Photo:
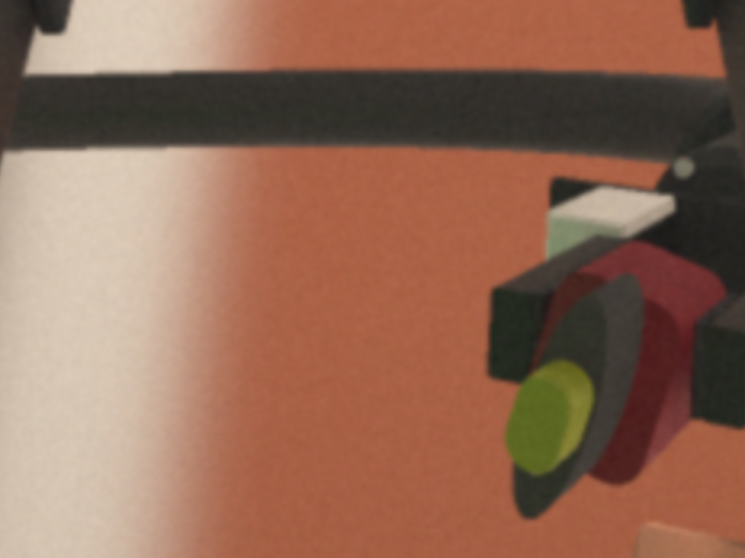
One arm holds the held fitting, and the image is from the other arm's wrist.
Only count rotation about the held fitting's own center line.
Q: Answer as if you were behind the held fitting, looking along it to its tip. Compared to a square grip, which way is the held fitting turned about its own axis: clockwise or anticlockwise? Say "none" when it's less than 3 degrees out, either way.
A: anticlockwise
